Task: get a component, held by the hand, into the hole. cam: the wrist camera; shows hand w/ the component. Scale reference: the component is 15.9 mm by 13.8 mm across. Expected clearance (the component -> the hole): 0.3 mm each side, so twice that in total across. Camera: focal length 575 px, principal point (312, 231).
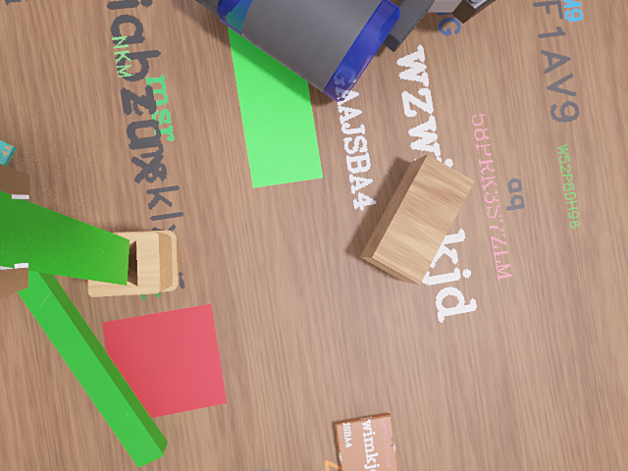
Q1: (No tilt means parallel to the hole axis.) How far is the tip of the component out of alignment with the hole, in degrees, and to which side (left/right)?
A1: 10 degrees, right
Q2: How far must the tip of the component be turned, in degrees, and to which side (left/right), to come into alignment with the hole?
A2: 10 degrees, left
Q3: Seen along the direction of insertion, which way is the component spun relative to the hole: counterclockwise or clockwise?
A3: It's spun clockwise.
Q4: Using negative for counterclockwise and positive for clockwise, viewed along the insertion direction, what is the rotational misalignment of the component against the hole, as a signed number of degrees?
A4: +4°
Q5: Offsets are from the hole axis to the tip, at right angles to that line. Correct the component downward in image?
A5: Yes
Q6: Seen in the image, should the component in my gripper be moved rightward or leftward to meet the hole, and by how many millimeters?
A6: Rightward, 0.8 mm
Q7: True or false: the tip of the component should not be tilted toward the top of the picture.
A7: False
